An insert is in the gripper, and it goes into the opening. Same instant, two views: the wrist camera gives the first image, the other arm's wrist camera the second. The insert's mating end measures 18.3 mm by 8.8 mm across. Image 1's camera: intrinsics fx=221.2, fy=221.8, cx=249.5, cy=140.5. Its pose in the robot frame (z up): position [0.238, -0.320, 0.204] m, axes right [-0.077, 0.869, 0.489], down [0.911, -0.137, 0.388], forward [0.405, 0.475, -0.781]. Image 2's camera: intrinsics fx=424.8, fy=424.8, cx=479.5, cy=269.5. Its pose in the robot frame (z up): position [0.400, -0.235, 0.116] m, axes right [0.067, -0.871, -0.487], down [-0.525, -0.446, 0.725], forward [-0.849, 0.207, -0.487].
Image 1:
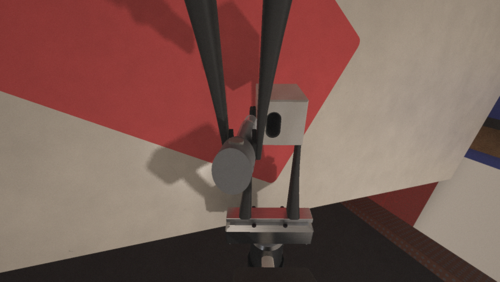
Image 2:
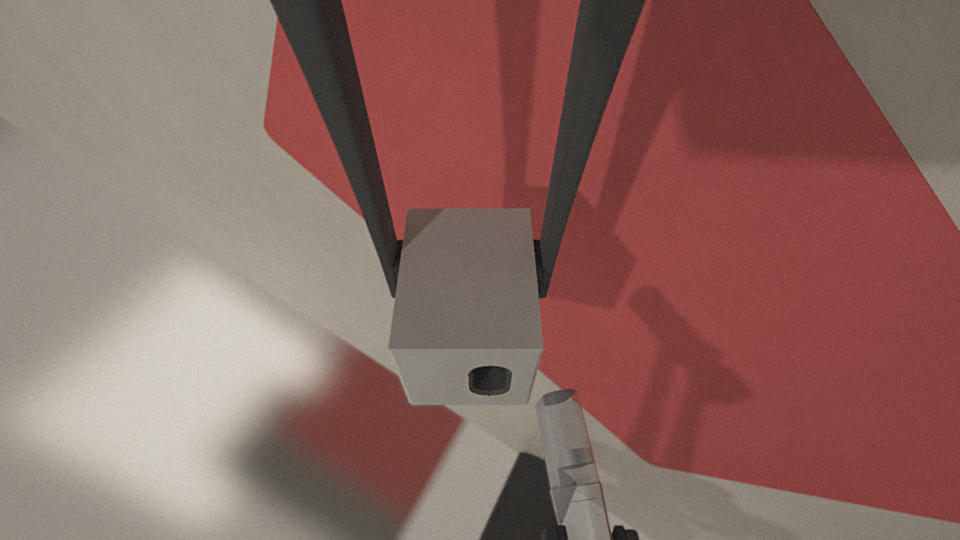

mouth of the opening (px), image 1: (273, 125)
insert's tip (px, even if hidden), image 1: (250, 126)
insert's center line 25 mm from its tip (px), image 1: (245, 139)
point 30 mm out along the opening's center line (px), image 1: (277, 145)
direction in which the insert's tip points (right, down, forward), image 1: [0.13, -0.37, 0.92]
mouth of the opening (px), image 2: (489, 381)
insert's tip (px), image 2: (555, 398)
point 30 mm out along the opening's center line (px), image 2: (491, 514)
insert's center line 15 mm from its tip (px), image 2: (569, 462)
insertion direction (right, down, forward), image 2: [0.00, -0.81, 0.59]
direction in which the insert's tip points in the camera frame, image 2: [-0.14, -0.86, 0.49]
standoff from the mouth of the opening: 4.1 mm
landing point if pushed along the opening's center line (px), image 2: (553, 382)
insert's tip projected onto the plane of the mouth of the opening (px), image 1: (250, 124)
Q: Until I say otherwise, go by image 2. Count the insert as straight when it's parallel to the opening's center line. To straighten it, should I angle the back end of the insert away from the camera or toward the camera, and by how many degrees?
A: Toward the camera, 7 degrees
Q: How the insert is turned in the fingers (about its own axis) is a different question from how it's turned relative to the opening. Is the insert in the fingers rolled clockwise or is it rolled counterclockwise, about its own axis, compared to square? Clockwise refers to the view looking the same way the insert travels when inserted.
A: clockwise
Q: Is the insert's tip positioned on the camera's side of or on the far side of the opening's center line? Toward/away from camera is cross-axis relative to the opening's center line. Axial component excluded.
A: far side
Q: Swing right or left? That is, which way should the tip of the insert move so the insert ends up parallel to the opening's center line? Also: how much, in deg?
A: 7 degrees right
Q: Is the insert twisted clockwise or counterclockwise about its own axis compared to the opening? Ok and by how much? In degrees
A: 3 degrees clockwise
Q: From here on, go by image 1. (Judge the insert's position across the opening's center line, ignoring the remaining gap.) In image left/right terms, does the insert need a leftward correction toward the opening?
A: No
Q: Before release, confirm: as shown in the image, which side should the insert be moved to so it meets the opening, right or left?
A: Right
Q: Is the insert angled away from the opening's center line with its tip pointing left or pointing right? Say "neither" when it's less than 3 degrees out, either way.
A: right
